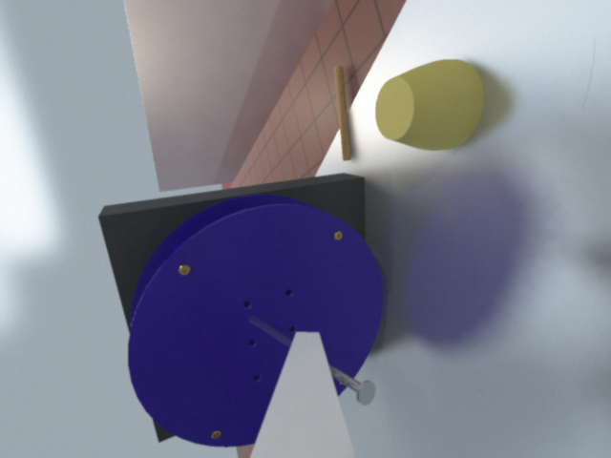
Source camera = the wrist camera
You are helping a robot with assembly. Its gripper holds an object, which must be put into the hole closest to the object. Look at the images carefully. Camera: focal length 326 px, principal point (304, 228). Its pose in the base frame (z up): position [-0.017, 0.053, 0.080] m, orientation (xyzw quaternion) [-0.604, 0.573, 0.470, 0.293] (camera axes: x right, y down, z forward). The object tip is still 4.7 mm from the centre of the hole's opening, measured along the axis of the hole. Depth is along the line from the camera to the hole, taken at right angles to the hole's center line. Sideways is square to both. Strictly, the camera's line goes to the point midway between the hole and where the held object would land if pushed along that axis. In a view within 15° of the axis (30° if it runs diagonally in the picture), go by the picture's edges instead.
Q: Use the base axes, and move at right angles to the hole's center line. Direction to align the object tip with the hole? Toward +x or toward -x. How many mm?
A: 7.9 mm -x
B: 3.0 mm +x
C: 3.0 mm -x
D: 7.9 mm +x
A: B

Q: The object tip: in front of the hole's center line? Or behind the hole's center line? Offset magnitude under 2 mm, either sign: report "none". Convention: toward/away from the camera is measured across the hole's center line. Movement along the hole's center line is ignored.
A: Behind

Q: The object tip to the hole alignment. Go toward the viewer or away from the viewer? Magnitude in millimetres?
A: Toward, 2.4 mm

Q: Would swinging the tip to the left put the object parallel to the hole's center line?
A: No

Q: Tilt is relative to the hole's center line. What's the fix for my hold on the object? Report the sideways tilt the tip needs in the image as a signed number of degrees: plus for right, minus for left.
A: 13°

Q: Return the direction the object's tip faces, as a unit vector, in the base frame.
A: [-0.10, 0.98, 0.17]

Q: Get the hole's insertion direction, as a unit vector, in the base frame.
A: [0.09, 1.00, 0.00]

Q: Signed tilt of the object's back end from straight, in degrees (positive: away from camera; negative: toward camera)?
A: -7°

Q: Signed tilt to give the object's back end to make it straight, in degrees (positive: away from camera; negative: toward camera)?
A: +7°
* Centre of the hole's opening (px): (247, 304)
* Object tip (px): (248, 316)
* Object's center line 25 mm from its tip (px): (273, 332)
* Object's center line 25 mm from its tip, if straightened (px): (265, 347)
